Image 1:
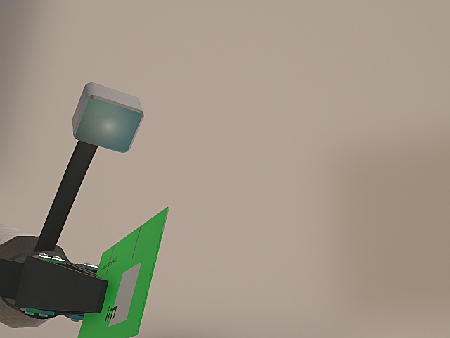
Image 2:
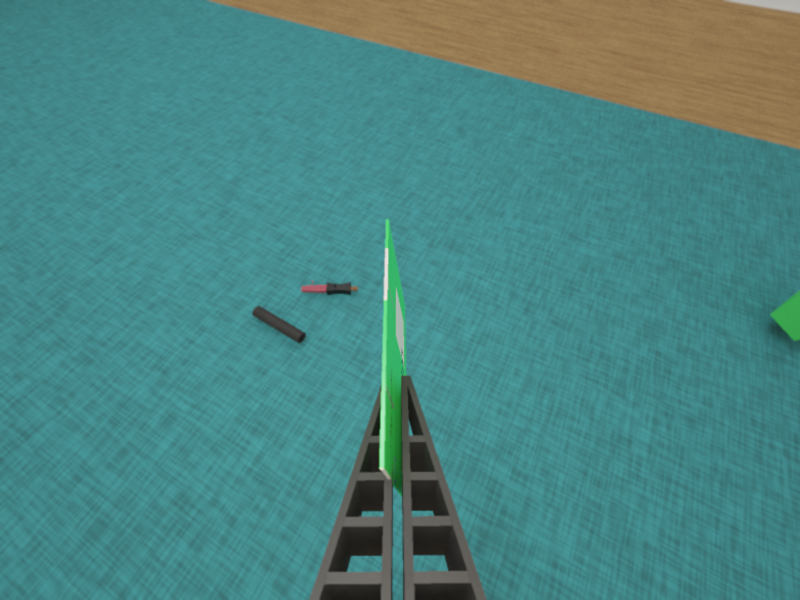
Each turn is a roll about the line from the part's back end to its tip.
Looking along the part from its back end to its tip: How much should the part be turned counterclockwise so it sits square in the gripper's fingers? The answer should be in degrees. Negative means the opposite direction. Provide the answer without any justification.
-7
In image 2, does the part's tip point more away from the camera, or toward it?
away
